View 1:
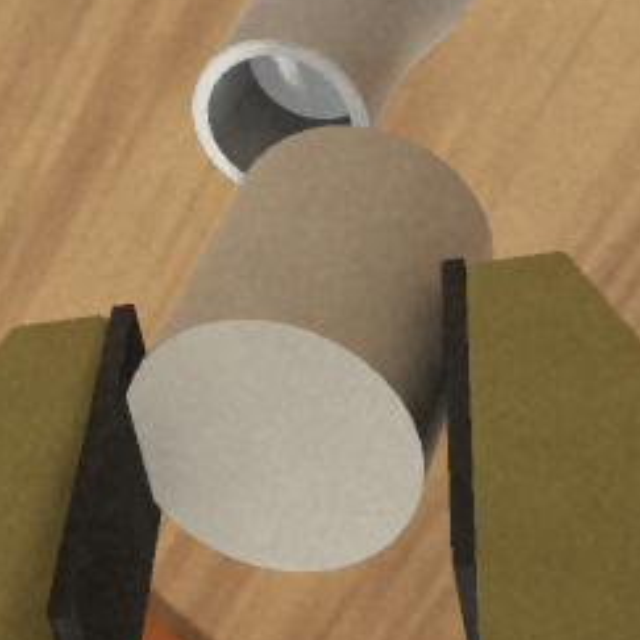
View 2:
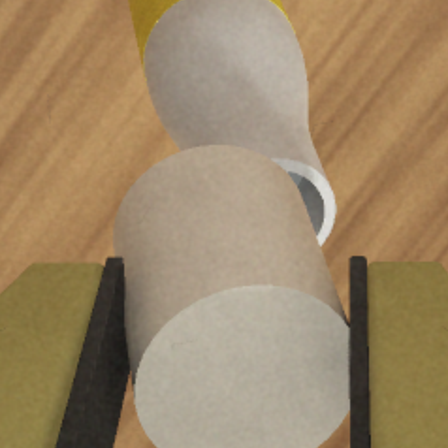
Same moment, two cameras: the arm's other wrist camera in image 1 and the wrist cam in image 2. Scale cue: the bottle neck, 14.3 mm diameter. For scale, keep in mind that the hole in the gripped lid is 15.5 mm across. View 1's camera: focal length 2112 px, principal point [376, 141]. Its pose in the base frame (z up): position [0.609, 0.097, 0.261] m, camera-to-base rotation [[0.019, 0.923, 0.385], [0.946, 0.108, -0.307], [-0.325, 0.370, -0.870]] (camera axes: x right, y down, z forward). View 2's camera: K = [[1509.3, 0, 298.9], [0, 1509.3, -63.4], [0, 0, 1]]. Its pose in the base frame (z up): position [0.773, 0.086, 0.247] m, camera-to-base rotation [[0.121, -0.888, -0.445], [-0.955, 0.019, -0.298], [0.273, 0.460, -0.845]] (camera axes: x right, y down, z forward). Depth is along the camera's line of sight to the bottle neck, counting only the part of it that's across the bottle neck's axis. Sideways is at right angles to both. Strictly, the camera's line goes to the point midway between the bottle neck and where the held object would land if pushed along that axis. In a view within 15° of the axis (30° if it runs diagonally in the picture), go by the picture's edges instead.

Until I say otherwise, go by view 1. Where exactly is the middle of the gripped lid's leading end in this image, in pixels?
[362, 241]
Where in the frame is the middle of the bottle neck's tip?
[279, 122]
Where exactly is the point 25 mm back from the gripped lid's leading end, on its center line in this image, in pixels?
[272, 447]
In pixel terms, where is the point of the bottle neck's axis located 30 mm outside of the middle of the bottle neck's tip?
[159, 341]
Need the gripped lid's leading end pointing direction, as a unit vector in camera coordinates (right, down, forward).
[0.22, -0.49, 0.84]
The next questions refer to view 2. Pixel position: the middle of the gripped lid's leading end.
[210, 229]
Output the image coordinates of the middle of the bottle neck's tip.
[273, 217]
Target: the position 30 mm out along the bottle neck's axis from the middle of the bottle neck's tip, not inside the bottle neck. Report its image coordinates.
[329, 386]
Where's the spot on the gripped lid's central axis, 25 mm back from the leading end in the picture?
[248, 381]
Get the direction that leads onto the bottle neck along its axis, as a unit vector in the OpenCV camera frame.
[-0.19, -0.35, 0.92]
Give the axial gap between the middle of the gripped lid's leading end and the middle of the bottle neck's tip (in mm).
9.4 mm
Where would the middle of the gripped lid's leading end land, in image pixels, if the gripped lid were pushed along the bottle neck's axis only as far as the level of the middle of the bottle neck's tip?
[198, 183]
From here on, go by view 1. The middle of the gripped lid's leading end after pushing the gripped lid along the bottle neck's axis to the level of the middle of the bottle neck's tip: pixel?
[389, 178]
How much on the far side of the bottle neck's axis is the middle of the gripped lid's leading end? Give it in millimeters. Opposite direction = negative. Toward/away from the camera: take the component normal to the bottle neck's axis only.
+0.1
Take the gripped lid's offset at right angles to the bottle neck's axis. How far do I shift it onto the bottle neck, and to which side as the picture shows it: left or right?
9.6 mm to the left
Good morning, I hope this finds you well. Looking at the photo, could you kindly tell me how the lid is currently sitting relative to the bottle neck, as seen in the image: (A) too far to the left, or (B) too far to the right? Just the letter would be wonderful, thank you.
B
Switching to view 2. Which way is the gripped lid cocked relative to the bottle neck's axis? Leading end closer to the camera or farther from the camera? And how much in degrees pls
0.0°
